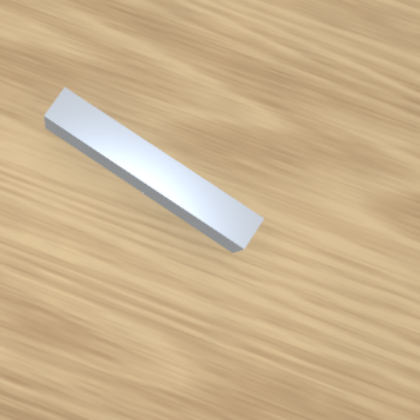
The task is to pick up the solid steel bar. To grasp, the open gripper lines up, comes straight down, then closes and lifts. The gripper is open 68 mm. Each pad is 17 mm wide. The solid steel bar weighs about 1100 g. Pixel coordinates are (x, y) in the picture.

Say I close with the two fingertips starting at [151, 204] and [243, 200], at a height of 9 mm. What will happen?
A finger hits the solid steel bar on the way in.
